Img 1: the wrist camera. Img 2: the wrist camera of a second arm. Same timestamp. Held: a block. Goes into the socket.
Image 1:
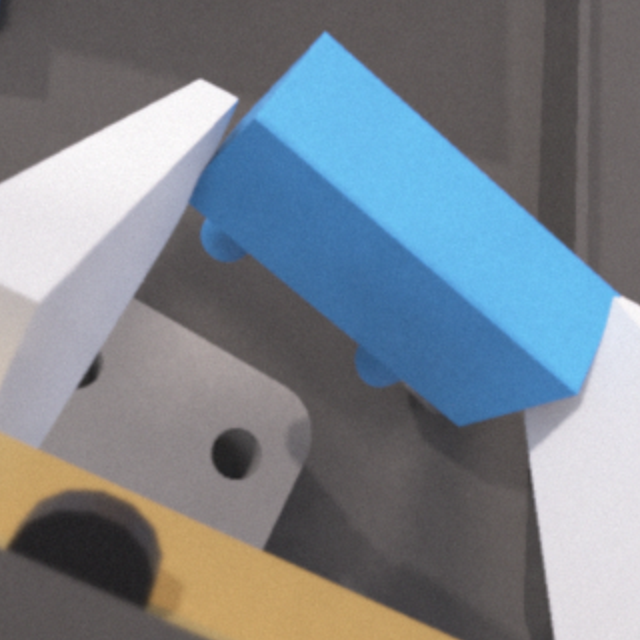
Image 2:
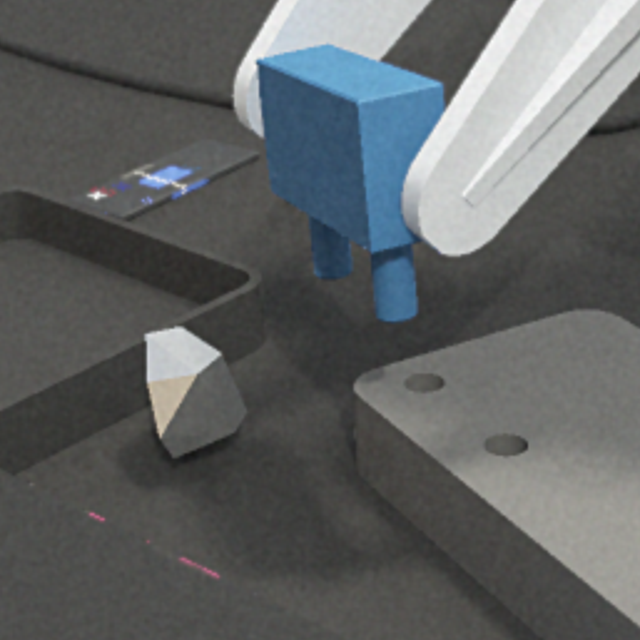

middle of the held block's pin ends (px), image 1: [300, 301]
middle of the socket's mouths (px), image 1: [157, 408]
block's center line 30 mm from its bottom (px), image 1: [420, 232]
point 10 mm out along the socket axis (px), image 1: [172, 392]
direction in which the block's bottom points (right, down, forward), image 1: [-0.49, 0.33, 0.81]
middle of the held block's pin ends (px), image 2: [364, 294]
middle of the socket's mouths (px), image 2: [463, 412]
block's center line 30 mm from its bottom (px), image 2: [346, 112]
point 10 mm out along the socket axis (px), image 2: [464, 361]
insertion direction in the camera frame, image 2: [0.06, 0.82, 0.57]
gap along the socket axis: 23.1 mm
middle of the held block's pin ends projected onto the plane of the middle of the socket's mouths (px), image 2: [366, 417]
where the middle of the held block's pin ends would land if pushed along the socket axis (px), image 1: [252, 348]
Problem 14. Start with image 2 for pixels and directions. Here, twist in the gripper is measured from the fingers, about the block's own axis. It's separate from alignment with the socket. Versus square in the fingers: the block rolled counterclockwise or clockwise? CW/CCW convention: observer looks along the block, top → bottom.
clockwise
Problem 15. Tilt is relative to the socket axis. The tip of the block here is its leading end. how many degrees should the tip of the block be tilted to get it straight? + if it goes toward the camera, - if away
-6°
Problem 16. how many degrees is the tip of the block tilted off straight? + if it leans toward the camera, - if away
+6°
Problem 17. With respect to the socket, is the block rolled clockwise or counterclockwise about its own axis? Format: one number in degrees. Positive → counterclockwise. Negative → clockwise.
-6
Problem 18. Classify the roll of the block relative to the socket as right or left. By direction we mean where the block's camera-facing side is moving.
left
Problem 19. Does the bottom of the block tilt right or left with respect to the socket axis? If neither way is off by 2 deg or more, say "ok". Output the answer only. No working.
right
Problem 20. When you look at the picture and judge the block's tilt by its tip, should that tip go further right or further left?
The tip should go further left.
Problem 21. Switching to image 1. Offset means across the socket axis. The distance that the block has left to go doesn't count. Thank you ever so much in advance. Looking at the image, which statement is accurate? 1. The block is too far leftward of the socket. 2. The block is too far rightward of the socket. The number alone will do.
2
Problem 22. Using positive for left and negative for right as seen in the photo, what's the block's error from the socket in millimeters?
-13.2 mm
